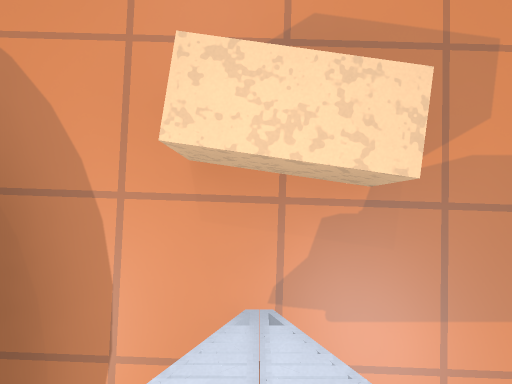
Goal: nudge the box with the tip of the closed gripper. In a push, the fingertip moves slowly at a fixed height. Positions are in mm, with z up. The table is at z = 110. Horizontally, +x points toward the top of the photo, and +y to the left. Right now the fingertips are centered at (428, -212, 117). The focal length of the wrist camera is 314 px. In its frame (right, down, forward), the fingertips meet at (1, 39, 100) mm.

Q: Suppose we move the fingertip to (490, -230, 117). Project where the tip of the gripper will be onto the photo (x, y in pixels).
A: (312, 123)

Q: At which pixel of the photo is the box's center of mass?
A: (289, 121)

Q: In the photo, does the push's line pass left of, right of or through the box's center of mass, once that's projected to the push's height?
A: Right of it

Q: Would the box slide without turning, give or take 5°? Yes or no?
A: No
